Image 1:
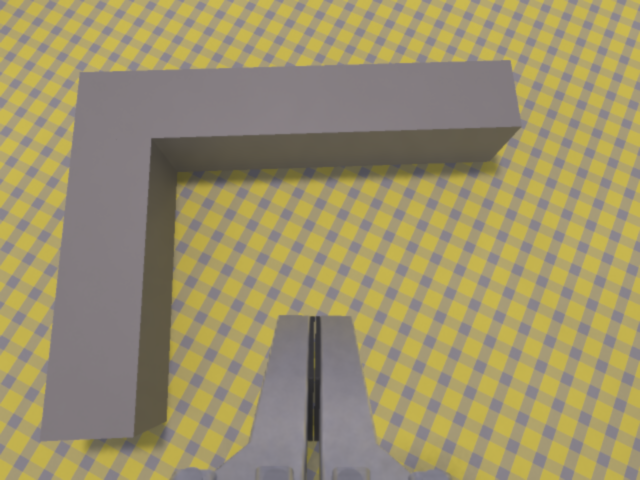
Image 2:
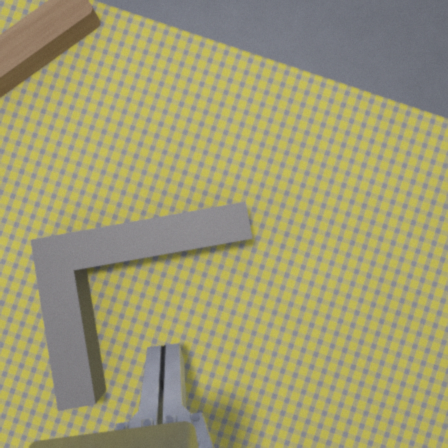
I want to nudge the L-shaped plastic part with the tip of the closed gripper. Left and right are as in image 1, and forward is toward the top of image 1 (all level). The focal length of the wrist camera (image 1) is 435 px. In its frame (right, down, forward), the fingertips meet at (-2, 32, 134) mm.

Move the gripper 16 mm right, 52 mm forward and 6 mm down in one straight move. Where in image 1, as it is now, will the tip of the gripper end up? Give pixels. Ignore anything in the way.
(359, 191)

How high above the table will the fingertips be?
18 mm

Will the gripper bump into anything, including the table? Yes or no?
No

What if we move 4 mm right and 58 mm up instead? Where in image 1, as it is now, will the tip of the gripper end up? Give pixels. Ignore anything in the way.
(338, 339)
